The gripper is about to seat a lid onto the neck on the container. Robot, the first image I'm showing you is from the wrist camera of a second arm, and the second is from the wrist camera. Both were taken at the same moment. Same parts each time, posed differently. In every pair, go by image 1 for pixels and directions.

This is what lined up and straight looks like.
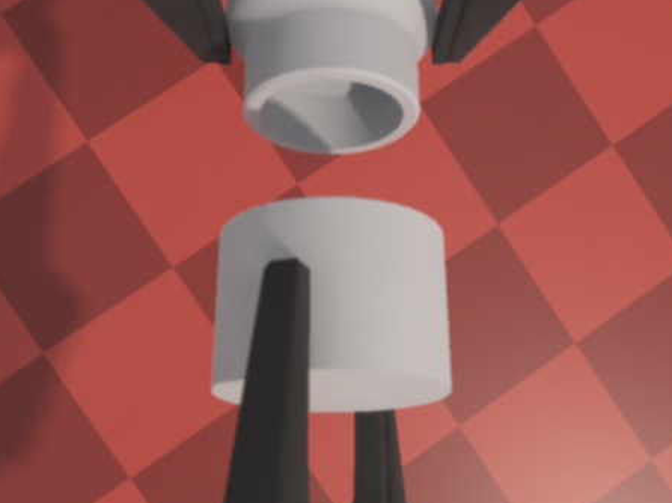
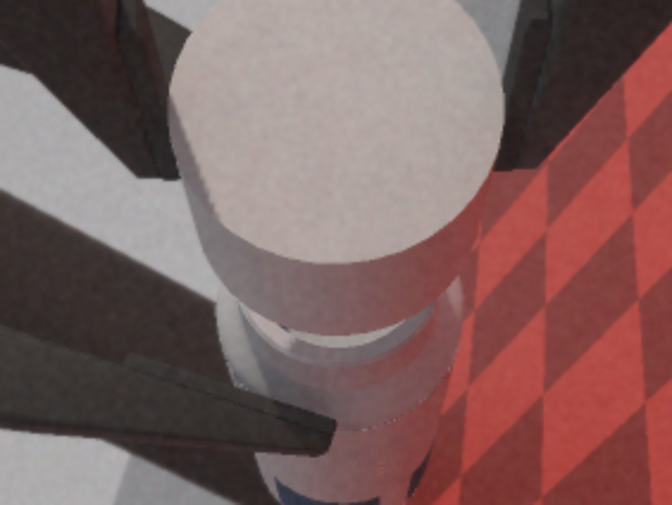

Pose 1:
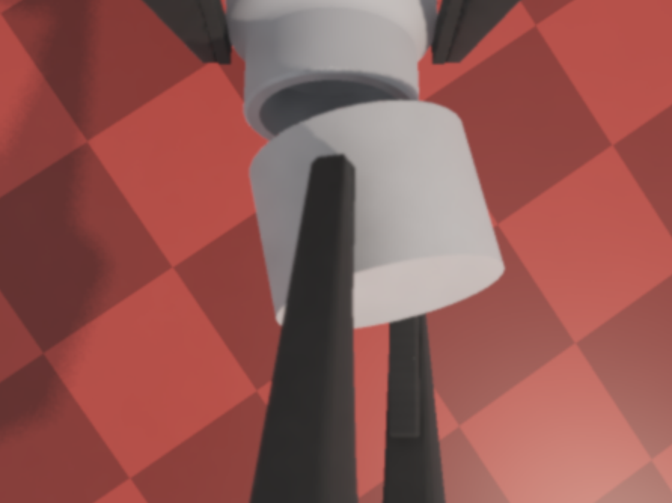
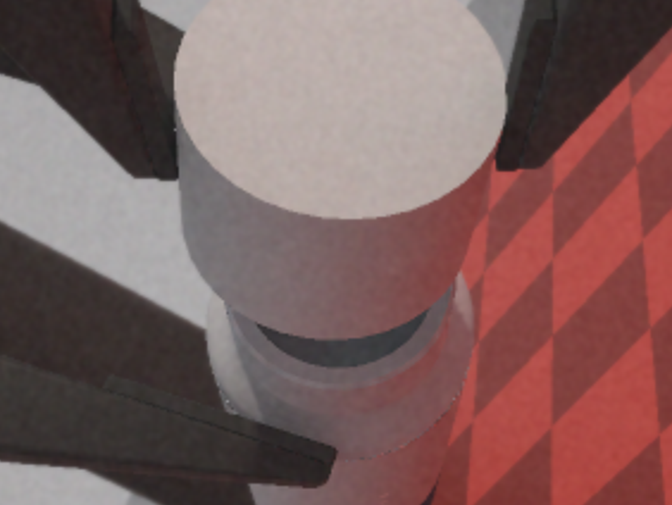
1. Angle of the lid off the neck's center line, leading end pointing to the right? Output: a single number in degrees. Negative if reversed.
-12
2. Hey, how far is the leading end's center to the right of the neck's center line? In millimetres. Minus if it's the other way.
+3.7
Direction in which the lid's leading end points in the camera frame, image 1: [-0.20, -0.91, 0.36]
